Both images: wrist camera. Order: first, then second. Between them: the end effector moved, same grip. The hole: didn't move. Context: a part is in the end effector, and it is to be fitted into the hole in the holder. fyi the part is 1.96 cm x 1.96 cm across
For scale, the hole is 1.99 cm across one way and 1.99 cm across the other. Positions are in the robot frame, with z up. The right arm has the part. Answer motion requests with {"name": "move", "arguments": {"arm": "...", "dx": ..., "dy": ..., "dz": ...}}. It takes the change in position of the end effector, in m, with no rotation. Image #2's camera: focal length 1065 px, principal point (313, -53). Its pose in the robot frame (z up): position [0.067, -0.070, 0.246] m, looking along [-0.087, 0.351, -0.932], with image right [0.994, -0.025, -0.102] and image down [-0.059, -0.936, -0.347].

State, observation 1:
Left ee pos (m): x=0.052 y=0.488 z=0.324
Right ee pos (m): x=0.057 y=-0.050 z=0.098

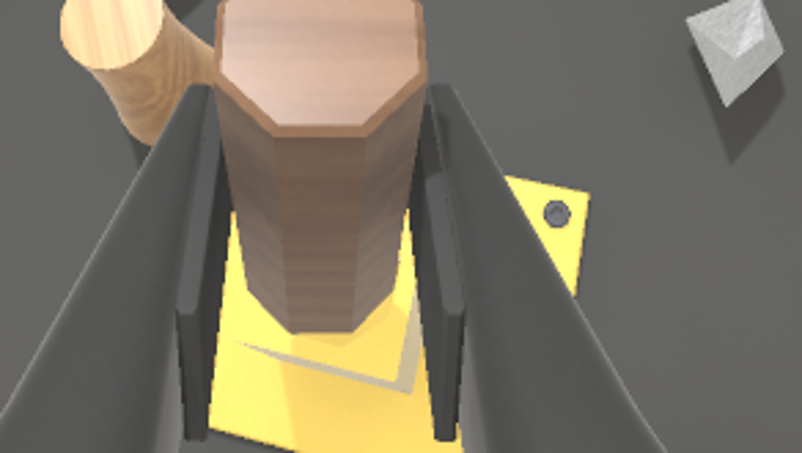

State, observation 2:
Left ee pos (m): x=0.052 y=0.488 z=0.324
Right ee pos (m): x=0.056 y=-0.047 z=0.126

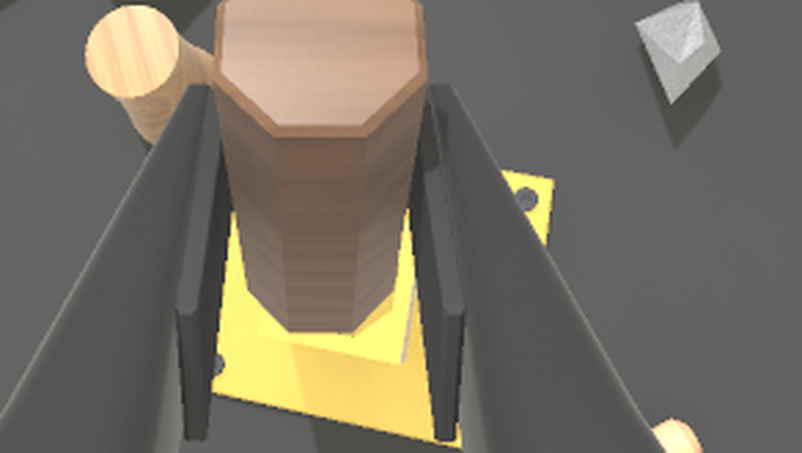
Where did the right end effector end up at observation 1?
x=0.057 y=-0.050 z=0.098
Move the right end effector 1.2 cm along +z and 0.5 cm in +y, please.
{"name": "move", "arguments": {"arm": "right", "dx": 0.000, "dy": 0.005, "dz": 0.012}}
